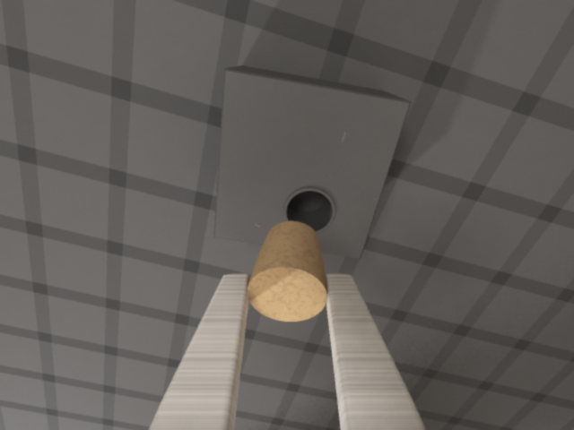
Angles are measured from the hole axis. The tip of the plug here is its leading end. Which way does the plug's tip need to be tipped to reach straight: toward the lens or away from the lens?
Away from the lens, by 8°.
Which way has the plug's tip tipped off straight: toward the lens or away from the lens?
Toward the lens, by 8°.
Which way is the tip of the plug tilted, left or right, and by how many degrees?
Right, 4 degrees
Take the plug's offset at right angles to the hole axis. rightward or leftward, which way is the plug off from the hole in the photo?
leftward
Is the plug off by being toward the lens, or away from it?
Toward the lens, 9.6 mm.
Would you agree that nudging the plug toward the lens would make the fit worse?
Yes
